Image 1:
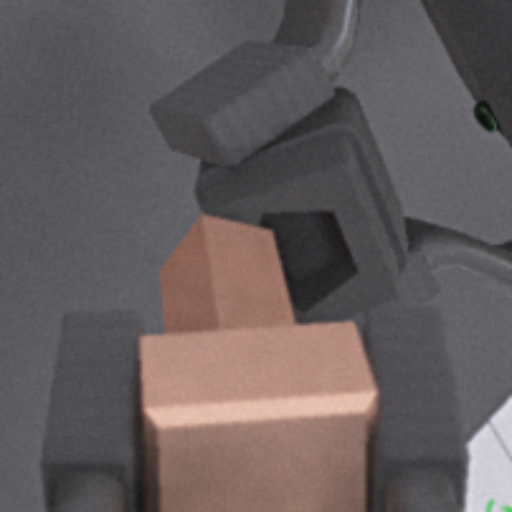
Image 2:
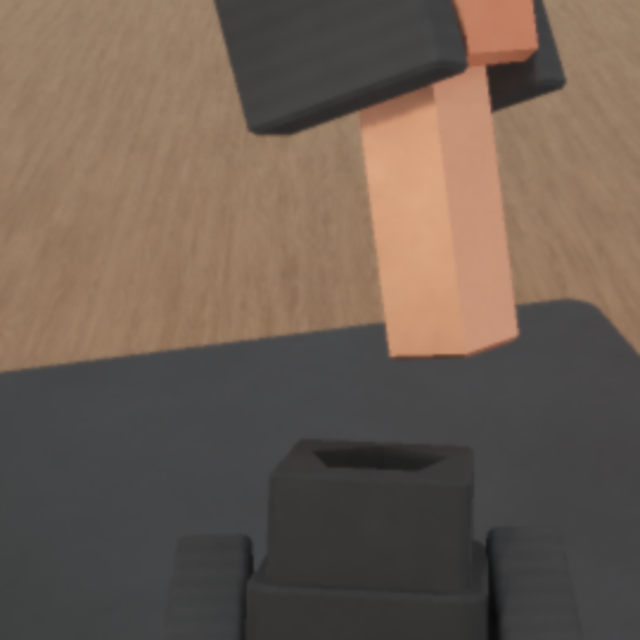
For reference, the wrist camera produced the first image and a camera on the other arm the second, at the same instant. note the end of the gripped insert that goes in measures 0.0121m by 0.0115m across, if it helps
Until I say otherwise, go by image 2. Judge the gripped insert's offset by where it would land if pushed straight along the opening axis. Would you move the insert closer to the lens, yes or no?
Yes
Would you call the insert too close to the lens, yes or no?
No
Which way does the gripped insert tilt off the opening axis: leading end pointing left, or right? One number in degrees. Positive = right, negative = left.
9
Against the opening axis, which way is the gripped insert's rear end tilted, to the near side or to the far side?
Near side
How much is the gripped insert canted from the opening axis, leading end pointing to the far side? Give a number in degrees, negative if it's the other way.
6
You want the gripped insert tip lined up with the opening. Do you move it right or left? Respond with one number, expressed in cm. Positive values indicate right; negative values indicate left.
-0.6
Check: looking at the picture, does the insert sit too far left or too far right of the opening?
Too far right
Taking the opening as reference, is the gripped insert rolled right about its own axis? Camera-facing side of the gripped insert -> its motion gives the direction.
No
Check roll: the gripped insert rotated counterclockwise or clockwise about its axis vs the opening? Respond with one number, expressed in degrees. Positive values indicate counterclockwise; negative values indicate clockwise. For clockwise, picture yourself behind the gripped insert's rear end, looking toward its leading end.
-21
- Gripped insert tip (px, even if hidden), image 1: [221, 264]
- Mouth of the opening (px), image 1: [300, 257]
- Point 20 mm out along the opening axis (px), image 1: [298, 343]
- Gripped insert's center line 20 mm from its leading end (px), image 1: [241, 377]
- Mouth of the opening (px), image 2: [378, 458]
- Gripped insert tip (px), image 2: [450, 347]
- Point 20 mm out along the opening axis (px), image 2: [385, 231]
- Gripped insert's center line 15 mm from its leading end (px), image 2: [430, 187]
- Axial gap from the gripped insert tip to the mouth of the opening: 0.9 cm
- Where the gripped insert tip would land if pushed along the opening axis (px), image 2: [447, 449]
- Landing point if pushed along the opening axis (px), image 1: [227, 228]
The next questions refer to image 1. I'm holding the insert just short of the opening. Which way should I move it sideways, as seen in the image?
Right.
